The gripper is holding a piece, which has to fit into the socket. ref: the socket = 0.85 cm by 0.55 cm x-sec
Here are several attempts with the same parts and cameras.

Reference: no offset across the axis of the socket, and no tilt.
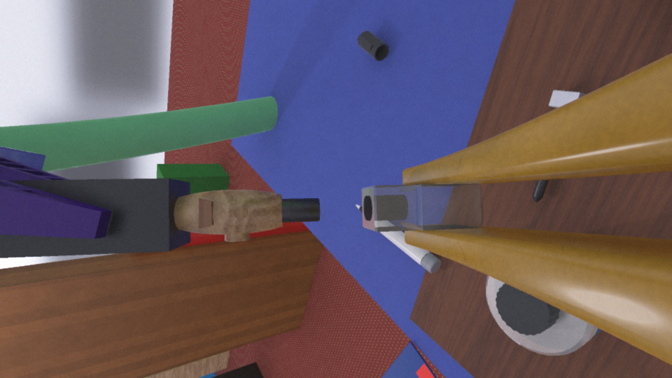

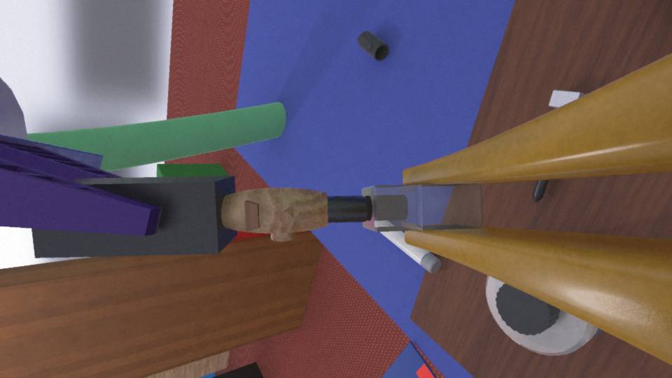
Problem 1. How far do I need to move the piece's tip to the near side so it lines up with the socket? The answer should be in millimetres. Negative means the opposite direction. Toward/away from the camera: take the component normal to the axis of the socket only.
-4.2

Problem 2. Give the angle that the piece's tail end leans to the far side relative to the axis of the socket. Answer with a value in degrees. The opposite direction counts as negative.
6

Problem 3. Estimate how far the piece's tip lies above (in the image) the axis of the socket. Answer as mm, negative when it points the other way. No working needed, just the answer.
0.0

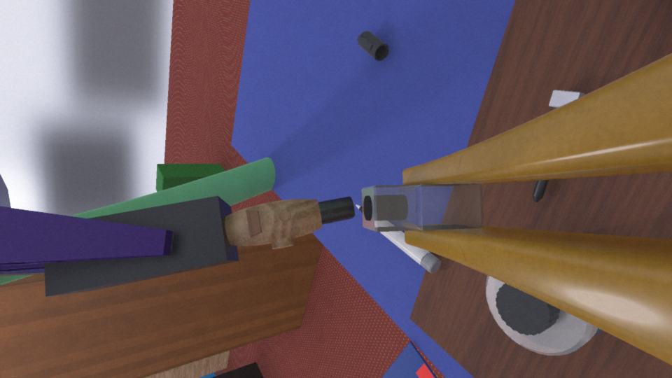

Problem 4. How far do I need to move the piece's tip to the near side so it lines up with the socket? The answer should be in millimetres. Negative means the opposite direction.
5.8

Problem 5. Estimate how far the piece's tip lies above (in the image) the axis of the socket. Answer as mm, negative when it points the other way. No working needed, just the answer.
0.2

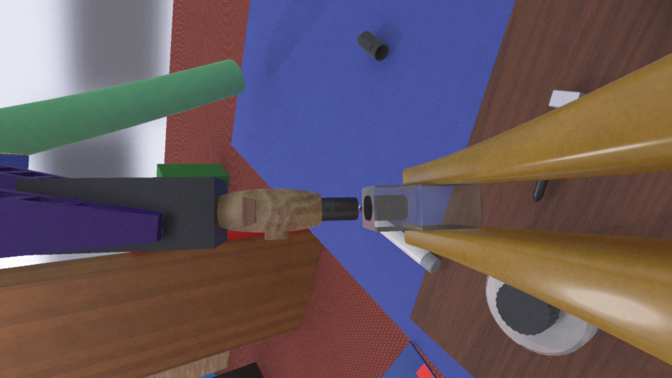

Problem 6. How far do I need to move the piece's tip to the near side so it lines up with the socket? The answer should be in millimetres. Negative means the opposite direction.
0.0

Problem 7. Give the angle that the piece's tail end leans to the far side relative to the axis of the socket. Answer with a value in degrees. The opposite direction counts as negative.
0

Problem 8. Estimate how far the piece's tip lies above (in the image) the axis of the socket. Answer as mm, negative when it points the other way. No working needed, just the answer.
0.0

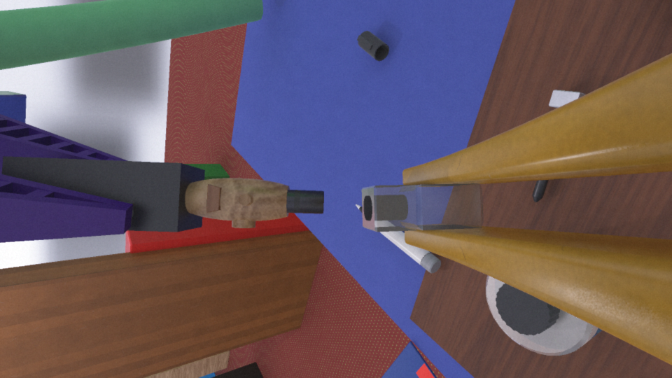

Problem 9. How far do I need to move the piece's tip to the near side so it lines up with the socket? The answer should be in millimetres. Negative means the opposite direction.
1.0

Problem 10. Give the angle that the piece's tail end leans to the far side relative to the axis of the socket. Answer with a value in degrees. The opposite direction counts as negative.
5

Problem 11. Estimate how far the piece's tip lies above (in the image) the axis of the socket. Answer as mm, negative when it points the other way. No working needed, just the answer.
1.5

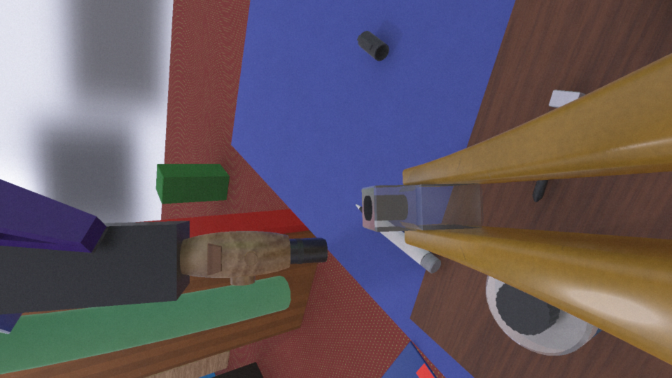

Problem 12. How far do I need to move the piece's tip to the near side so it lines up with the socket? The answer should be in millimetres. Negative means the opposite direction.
1.4

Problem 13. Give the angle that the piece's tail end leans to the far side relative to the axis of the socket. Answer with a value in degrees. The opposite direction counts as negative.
-6

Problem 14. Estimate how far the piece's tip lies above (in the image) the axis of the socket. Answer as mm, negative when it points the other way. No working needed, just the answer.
-8.6

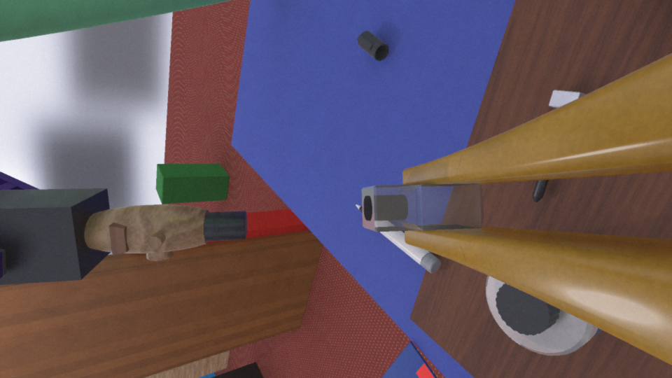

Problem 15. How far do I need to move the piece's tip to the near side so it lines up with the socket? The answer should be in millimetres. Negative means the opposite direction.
-0.1

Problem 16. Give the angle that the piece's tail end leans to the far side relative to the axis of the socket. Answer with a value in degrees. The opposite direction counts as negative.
-3

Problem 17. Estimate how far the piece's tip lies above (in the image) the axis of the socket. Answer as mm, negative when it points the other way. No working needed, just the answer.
-2.8

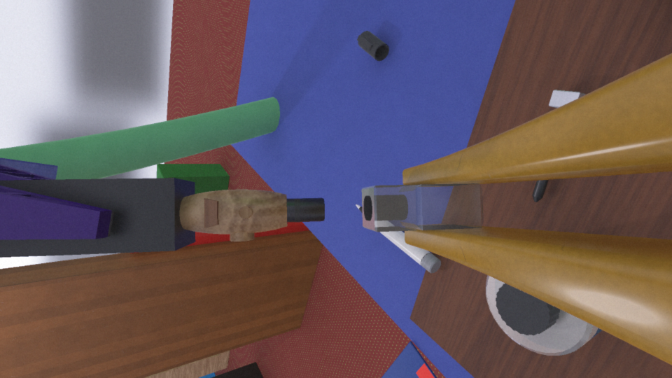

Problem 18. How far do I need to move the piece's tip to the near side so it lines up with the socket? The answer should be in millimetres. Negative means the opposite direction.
0.0

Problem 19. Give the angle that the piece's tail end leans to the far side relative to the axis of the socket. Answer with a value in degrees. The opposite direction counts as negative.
0

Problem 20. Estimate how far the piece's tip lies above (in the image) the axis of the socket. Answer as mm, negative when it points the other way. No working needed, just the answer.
0.0
